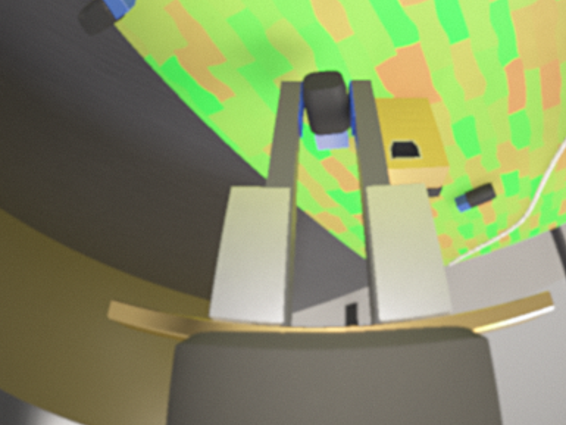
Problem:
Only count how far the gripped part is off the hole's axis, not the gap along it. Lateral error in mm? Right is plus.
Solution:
-36.3 mm
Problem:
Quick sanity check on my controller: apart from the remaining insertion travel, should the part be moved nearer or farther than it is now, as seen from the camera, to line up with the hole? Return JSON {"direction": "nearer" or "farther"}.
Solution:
{"direction": "farther"}
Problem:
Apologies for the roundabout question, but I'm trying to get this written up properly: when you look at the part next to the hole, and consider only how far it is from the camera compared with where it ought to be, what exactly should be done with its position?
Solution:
Move it farther from the camera
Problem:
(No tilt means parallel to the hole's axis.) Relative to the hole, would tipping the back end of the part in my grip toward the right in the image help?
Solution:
Yes
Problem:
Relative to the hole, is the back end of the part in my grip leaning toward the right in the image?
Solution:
No
